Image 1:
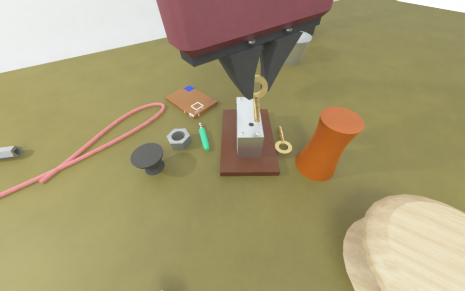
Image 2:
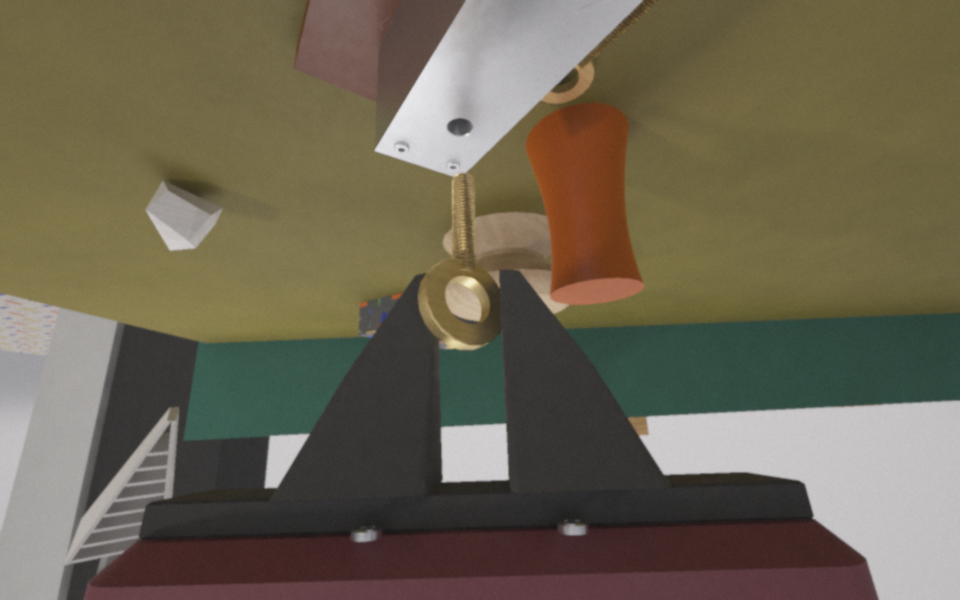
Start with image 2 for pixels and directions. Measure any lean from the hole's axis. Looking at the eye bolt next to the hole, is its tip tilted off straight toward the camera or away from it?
Its tip is tilted off away from the camera.
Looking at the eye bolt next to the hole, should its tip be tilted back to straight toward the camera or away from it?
Its tip should be tilted back toward the camera.
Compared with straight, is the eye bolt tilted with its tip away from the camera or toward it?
It's tilted with its tip away from the camera.
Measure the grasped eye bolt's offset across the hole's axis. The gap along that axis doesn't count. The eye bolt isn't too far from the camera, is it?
Yes, it is.
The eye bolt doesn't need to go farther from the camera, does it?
No, it doesn't.
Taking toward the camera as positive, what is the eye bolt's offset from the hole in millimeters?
-8.1 mm
